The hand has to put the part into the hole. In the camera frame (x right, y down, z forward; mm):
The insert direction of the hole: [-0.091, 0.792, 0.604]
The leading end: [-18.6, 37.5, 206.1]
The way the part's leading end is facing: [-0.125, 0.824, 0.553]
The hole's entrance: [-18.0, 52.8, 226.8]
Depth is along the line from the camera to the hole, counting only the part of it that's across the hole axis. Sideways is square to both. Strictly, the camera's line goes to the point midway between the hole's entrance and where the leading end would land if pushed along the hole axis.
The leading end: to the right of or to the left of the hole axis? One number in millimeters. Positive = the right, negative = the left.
-3.0
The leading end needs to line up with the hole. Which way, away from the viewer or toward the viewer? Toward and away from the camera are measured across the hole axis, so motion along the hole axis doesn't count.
away
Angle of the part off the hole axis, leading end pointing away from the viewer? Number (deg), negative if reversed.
-3
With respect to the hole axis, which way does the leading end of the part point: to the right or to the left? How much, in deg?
left, 2 degrees
